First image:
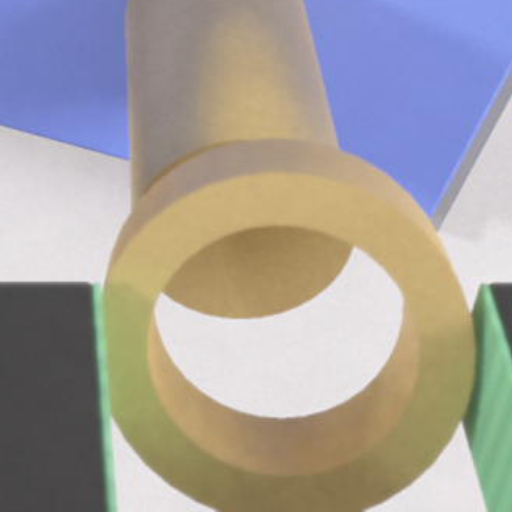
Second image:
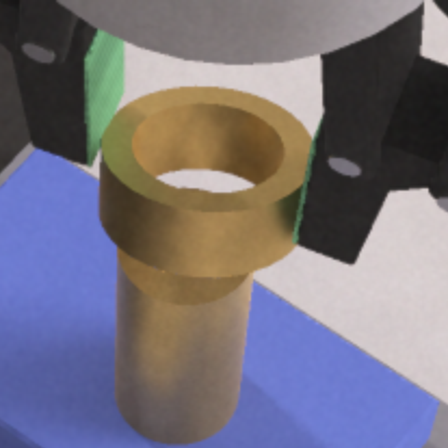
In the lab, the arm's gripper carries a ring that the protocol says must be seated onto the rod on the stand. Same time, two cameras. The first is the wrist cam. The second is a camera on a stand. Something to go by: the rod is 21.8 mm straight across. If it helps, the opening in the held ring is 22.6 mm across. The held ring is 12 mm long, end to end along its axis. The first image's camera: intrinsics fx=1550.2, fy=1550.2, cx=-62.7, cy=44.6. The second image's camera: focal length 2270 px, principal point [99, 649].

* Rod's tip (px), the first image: [243, 232]
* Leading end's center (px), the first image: [276, 303]
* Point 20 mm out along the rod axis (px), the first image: [261, 369]
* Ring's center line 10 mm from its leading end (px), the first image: [280, 343]
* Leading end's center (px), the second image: [202, 213]
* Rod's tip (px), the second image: [186, 245]
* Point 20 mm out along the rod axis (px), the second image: [192, 169]
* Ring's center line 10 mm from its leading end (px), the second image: [207, 158]
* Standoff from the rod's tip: 10.4 mm
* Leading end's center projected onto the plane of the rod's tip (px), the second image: [199, 252]
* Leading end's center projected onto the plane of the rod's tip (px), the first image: [265, 236]
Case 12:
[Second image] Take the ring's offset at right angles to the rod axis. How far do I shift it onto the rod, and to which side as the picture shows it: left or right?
2.0 mm to the left
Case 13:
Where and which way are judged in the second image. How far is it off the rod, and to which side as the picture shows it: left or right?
2.0 mm to the right
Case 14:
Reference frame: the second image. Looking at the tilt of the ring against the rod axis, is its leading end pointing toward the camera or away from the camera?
Toward
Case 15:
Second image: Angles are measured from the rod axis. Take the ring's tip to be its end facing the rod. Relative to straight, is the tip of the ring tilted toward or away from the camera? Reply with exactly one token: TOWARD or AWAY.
TOWARD
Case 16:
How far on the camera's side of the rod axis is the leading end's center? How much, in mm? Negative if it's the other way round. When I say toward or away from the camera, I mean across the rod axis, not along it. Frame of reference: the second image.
1.0
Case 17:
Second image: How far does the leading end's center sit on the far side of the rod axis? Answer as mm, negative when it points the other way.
-1.0
